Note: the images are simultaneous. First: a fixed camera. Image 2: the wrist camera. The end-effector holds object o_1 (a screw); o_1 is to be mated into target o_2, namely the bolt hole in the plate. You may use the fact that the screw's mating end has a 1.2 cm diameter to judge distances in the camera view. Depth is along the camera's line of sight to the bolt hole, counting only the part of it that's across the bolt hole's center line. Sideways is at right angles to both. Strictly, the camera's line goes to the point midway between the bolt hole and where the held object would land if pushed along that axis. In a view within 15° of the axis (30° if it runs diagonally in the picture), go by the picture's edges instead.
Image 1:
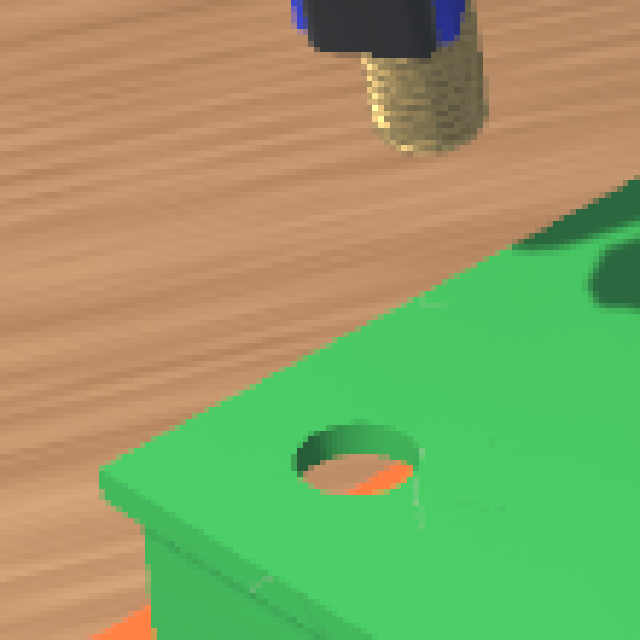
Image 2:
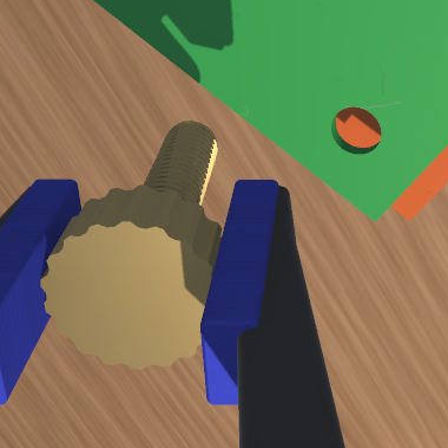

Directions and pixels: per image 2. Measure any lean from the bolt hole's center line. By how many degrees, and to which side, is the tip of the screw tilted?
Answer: 13.0° to the left
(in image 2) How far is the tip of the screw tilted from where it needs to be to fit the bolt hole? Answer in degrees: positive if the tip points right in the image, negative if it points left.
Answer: -13.0°
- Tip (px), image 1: (429, 115)
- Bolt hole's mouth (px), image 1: (356, 458)
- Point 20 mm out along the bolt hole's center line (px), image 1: (346, 285)
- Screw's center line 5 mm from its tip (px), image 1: (425, 80)
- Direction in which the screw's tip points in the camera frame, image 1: [0.01, 0.62, 0.79]
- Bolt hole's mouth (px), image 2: (356, 131)
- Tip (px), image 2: (192, 143)
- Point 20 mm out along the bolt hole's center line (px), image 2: (331, 169)
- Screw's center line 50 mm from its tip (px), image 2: (140, 278)
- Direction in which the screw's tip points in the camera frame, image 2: [0.00, -0.42, 0.91]
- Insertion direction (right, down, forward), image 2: [0.28, -0.40, 0.87]
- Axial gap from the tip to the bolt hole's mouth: 20 mm
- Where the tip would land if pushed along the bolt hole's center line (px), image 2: (227, 109)
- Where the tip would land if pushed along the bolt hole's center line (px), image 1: (436, 279)
